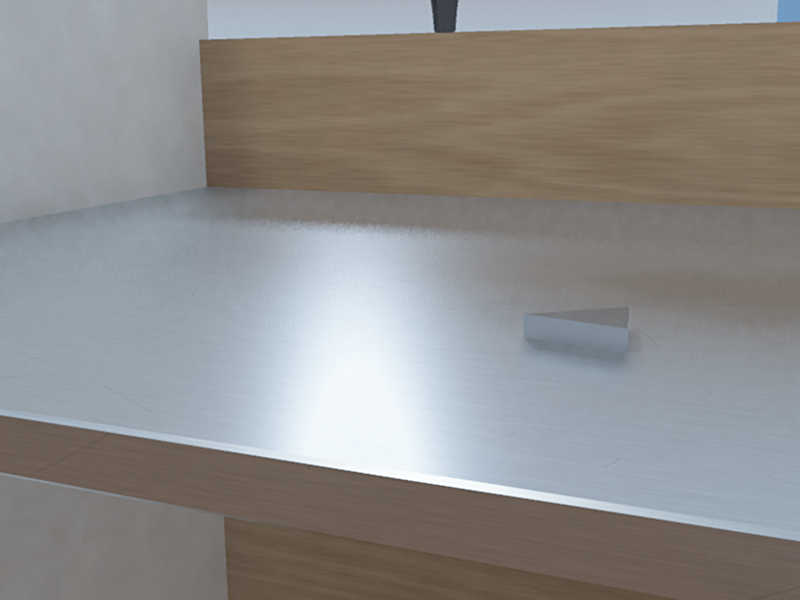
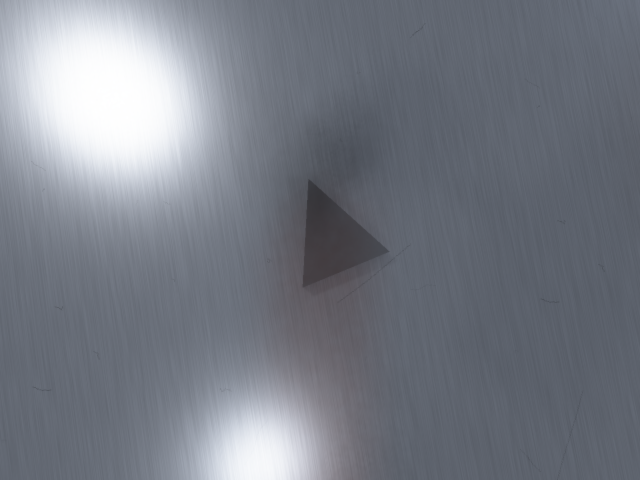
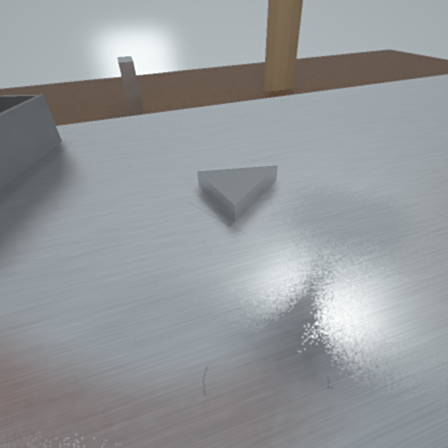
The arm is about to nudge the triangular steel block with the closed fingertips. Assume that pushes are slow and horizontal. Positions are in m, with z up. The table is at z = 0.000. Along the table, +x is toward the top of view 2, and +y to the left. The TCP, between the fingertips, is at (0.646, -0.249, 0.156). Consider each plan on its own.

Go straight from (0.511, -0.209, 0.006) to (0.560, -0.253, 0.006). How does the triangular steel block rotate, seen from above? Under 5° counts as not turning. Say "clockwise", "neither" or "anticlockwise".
anticlockwise

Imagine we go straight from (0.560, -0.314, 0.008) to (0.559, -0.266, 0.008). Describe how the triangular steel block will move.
It slides, and turns clockwise by about 20° (seen from above).

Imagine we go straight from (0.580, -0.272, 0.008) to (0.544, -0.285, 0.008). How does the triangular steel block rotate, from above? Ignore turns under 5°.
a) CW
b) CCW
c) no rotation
a

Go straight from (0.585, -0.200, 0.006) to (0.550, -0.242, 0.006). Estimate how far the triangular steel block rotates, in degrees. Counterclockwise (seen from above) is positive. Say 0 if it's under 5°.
20

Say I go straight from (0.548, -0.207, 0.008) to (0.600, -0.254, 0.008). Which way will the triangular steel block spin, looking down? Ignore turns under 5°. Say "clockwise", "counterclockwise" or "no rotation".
clockwise

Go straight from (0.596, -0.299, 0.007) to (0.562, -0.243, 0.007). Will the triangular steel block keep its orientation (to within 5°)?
No.

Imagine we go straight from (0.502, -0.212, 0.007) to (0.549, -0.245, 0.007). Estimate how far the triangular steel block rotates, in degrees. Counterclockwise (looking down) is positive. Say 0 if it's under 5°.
0

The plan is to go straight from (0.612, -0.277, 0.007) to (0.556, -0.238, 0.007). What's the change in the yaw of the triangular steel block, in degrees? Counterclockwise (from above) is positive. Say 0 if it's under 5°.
53
